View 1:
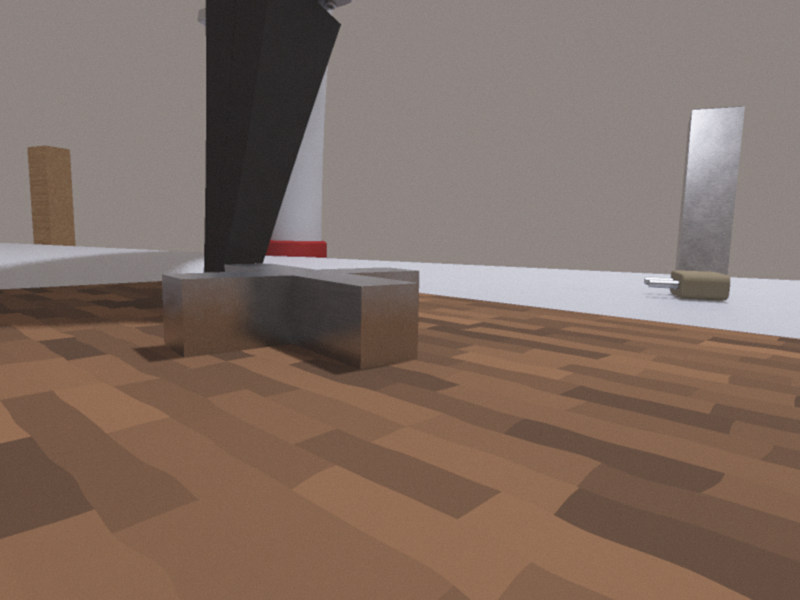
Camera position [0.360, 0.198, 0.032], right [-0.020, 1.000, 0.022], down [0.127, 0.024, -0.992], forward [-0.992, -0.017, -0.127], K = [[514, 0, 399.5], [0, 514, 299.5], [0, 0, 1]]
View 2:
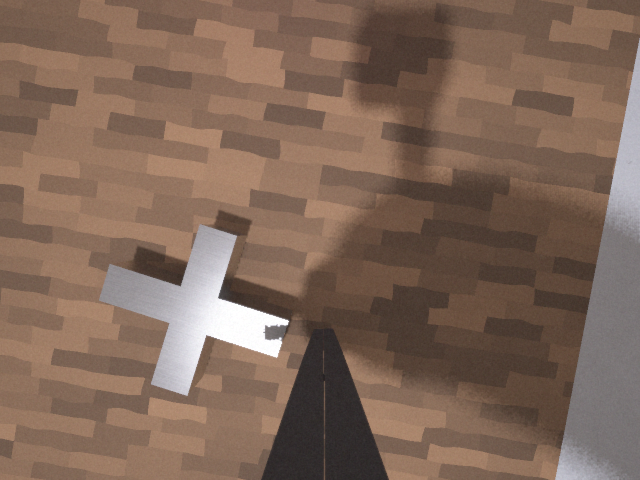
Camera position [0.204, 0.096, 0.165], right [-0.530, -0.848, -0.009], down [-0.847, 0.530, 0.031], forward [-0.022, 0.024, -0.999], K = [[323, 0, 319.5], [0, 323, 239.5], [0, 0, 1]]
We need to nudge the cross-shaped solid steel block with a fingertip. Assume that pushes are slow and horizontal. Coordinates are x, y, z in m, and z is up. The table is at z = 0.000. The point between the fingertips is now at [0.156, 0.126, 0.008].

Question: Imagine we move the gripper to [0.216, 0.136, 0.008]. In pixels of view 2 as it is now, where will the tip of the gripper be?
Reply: [240, 252]

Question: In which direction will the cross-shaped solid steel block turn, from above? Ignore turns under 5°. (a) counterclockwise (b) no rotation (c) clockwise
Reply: a
